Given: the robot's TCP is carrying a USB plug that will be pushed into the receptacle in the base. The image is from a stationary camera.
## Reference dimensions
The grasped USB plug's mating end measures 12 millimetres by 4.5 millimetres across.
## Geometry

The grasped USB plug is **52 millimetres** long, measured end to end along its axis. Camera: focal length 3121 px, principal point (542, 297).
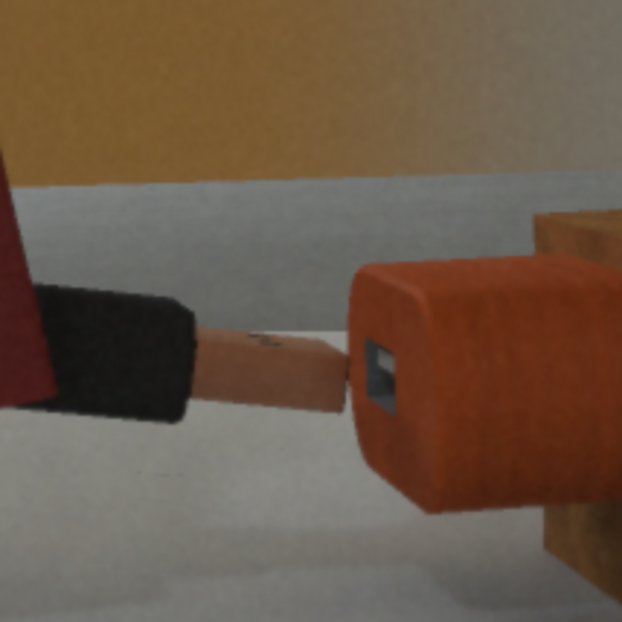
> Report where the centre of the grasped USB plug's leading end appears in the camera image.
(333, 376)

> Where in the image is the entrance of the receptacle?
(379, 375)

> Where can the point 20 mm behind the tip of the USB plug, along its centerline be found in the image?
(75, 350)

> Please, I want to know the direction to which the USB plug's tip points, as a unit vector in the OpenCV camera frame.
[0.96, 0.10, 0.25]

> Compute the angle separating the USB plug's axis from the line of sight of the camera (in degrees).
79°

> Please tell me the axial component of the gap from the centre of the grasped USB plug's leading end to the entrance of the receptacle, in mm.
3 mm

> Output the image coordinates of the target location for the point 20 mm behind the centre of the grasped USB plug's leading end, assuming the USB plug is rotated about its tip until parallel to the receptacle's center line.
(74, 392)

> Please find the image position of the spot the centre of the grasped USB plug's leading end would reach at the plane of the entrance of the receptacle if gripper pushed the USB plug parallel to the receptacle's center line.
(376, 373)

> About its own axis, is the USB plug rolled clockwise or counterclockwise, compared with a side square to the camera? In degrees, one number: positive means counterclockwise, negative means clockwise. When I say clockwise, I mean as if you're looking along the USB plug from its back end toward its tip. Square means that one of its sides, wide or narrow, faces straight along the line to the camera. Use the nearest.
-6

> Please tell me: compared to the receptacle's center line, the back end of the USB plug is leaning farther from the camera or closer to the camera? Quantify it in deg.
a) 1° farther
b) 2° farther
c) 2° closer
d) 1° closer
c

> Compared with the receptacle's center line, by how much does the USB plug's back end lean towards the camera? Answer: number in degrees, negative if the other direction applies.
2

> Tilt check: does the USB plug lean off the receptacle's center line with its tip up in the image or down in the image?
down
